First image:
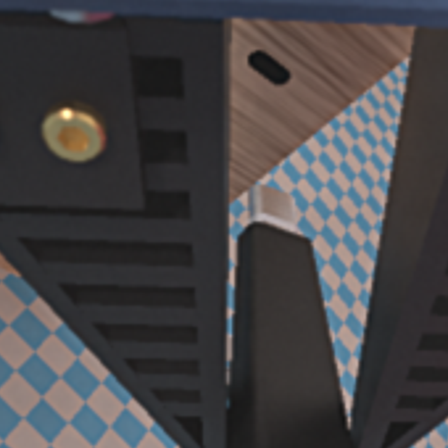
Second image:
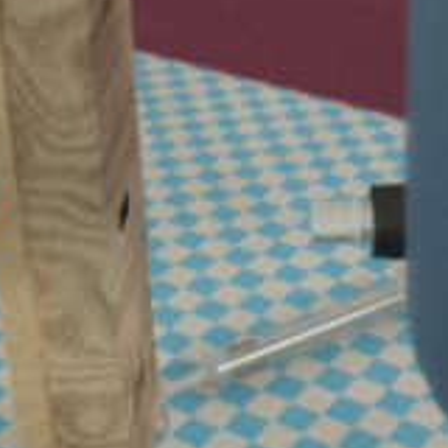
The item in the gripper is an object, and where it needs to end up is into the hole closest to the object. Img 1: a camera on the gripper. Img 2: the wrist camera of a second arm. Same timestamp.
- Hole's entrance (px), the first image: (269, 68)
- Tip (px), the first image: (271, 195)
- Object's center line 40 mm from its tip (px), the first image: (287, 420)
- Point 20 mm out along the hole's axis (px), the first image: (271, 151)
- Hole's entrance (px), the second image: (124, 212)
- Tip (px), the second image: (311, 220)
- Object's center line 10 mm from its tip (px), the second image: (377, 221)
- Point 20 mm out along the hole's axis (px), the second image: (256, 215)
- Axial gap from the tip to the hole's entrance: 28 mm
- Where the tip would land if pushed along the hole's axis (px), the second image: (125, 216)
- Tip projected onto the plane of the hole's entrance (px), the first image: (267, 74)
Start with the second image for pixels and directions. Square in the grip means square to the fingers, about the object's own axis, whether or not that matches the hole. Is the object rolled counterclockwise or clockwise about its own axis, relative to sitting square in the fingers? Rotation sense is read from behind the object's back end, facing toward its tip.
Clockwise
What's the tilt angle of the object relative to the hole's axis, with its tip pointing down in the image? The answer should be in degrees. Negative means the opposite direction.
+0.8
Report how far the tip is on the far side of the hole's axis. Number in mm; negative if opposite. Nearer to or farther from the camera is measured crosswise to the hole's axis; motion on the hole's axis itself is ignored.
+1
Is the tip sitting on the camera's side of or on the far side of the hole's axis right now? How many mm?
Far side, 1 mm
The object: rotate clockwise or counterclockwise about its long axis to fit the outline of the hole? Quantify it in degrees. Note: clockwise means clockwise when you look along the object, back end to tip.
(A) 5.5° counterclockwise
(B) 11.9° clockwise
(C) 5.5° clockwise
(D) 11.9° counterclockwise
B
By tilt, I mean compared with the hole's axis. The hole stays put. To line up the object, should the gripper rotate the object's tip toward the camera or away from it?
Rotate the tip 4.6° away from the camera.
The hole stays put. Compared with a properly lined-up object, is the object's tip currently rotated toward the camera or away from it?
The tip is rotated 4.6° toward the camera.
